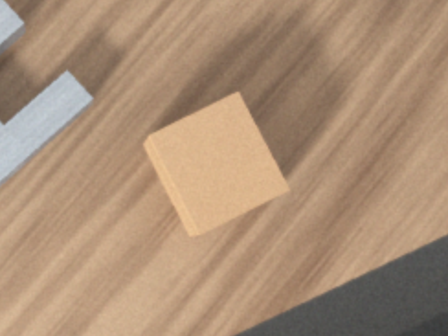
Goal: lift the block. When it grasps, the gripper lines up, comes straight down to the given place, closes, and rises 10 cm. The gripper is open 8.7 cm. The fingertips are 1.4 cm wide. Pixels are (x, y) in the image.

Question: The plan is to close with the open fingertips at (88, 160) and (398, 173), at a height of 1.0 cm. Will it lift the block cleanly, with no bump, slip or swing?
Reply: Yes
